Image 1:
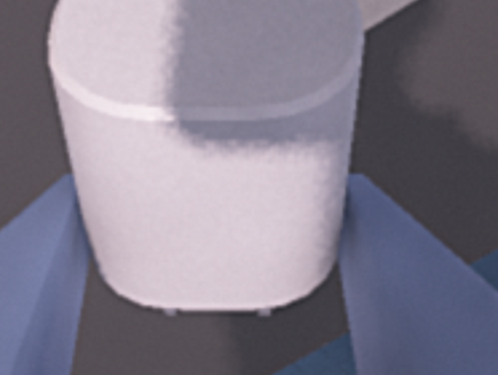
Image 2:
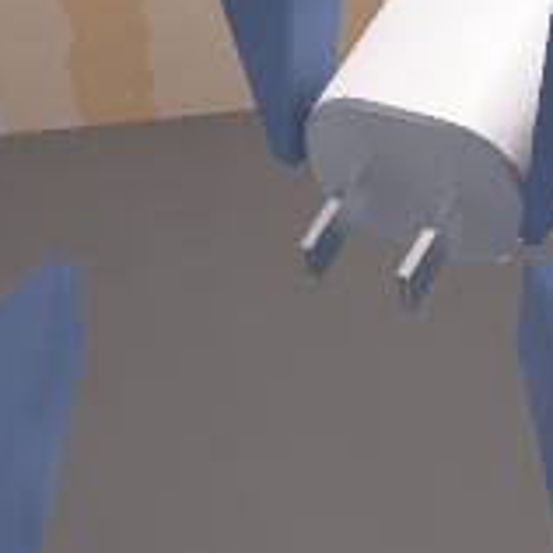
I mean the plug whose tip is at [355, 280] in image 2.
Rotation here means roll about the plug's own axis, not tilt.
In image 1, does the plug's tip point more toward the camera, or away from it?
Away
